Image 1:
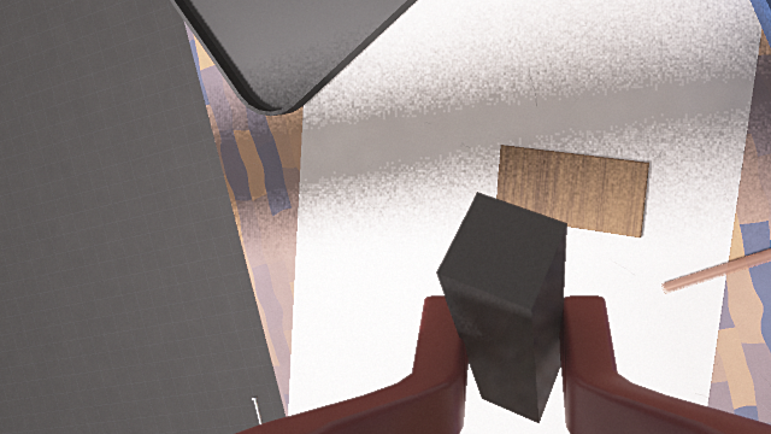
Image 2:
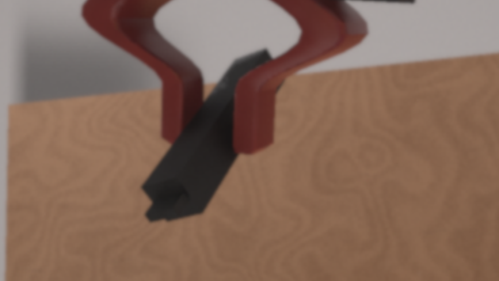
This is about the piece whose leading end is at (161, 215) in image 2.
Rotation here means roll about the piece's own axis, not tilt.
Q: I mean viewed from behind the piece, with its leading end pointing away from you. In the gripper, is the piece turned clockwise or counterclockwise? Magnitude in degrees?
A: clockwise, 23 degrees
